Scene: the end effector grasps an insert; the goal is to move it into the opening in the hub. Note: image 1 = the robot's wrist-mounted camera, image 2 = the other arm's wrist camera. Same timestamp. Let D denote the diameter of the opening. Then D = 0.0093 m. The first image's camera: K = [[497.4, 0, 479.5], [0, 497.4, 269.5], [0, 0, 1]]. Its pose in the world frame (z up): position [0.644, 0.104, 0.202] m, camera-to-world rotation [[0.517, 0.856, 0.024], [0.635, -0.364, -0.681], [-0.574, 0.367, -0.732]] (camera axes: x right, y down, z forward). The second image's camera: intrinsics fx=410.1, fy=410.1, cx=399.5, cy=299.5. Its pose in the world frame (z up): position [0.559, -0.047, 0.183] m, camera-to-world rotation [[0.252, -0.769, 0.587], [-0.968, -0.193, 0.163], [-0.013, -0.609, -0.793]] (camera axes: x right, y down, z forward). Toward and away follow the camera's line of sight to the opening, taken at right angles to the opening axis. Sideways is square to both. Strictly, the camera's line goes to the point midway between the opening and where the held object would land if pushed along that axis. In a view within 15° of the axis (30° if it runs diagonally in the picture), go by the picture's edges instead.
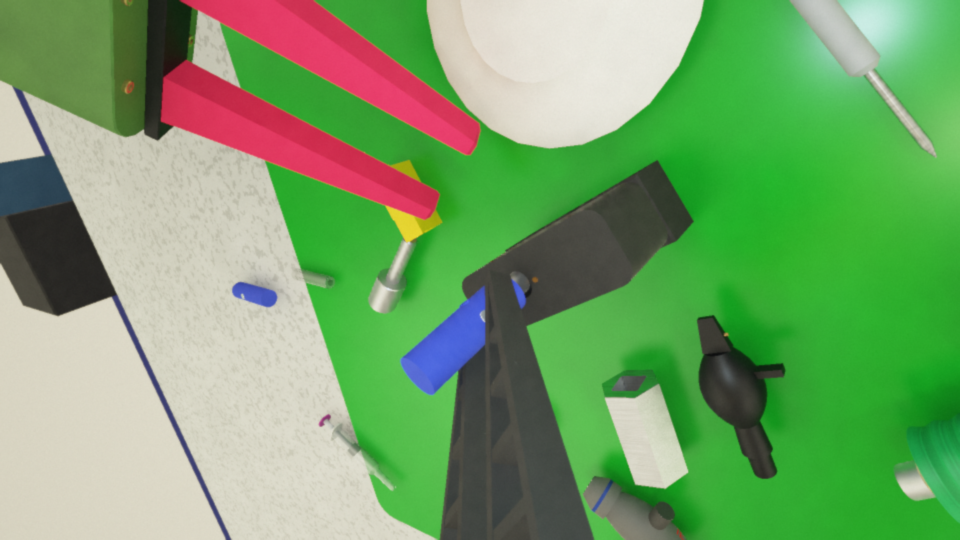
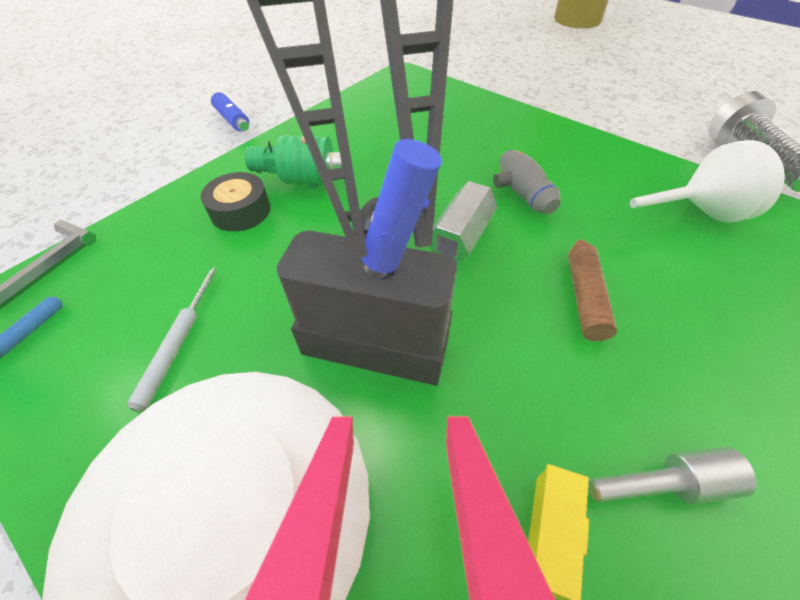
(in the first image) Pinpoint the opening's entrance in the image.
[520, 286]
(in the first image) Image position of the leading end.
[521, 280]
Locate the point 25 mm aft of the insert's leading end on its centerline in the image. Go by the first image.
[474, 323]
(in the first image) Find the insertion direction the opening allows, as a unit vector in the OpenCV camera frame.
[0.57, -0.37, 0.73]
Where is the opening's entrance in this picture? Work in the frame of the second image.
[384, 270]
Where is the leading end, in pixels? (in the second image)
[375, 270]
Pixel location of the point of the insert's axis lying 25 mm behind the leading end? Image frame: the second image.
[393, 221]
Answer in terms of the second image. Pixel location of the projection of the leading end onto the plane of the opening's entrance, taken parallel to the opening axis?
[375, 273]
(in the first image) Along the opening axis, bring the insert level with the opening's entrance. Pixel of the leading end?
[522, 278]
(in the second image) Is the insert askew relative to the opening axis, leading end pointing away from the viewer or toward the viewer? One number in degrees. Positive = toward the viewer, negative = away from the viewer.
1.6
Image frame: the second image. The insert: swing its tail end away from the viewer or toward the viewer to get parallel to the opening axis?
Toward
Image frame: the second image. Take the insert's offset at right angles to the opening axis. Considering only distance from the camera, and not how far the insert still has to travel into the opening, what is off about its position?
It is too close to the camera
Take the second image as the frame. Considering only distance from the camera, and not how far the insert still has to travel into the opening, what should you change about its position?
Move it farther from the camera
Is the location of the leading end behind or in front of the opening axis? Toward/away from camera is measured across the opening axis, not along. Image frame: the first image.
In front
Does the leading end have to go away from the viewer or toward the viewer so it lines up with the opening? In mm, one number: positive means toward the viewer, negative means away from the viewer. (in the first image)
-3.0
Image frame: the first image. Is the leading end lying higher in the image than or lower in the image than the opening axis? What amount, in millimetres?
Higher, 1.7 mm
